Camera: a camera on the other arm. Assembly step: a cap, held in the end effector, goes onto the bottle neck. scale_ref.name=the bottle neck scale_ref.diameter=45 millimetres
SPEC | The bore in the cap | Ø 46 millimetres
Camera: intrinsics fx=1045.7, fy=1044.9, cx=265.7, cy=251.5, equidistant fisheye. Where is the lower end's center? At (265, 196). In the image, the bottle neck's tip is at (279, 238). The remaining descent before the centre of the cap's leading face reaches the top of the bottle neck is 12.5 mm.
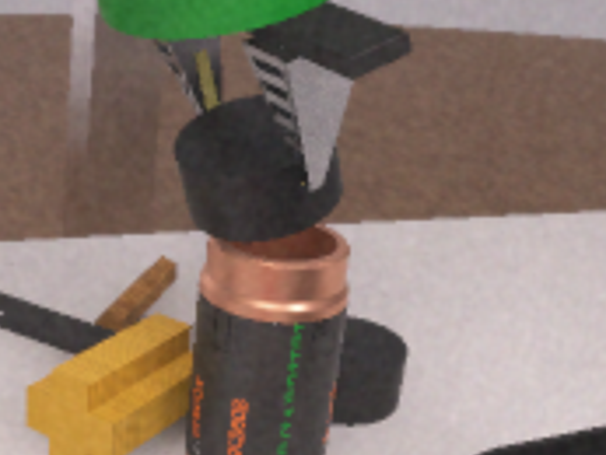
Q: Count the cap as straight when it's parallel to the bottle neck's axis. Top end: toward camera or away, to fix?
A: away

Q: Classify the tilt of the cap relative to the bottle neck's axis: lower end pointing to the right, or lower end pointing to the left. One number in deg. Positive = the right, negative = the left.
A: 14

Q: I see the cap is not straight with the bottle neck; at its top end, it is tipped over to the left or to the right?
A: It is tipped to the left.

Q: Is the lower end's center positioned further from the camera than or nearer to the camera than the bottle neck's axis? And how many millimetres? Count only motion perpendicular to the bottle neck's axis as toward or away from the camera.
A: Can't tell exactly from this view: somewhere between 1.0 mm nearer and 13.0 mm further. A closer look or another angle would help.
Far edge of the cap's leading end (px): (265, 156)
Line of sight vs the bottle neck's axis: 69 degrees
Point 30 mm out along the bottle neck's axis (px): (290, 146)
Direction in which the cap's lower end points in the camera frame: [0.16, 0.80, 0.58]
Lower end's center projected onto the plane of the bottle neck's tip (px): (261, 233)
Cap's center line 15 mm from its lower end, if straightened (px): (270, 150)
